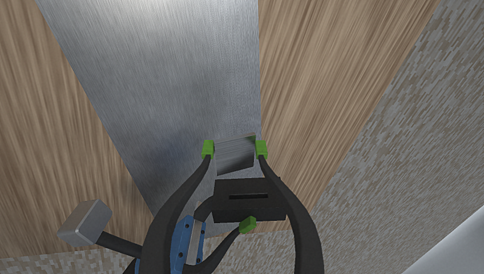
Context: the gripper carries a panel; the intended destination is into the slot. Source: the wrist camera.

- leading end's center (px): [235, 169]
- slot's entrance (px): [248, 196]
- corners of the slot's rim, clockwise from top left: [229, 194], [267, 193], [267, 197], [229, 199]
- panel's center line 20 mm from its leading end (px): [235, 153]
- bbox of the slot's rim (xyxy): [229, 193, 267, 199]
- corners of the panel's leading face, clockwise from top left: [215, 172], [251, 163], [253, 166], [216, 176]
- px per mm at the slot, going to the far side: 0.9
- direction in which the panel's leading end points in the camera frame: [-0.02, 0.79, 0.61]
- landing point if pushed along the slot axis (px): [236, 184]
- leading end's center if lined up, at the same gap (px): [247, 180]
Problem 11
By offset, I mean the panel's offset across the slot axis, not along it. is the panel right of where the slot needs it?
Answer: no
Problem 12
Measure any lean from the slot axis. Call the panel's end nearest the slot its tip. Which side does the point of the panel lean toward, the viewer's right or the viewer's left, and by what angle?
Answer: The viewer's left, 4°
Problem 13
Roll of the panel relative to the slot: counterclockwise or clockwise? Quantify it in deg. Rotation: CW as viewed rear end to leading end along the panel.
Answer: 19° counterclockwise
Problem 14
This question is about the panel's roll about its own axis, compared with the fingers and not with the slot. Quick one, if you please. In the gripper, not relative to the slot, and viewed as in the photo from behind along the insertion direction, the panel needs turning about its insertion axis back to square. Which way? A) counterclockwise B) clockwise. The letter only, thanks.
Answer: B
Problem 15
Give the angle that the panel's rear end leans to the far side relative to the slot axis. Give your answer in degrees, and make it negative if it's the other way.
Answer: -2
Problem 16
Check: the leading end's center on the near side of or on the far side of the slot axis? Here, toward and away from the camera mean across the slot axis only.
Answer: far side
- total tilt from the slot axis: 4°
